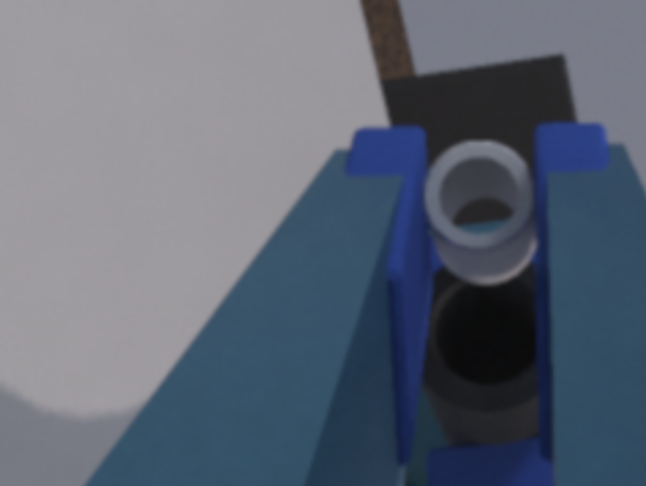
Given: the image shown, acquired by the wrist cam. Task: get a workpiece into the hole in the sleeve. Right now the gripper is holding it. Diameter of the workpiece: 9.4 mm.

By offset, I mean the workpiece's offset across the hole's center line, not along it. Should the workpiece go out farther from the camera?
No
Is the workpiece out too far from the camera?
Yes
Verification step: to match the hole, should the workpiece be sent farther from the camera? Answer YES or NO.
NO
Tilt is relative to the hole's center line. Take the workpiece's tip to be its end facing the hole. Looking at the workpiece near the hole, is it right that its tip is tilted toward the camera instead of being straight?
No
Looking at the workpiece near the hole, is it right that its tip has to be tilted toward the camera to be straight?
Yes
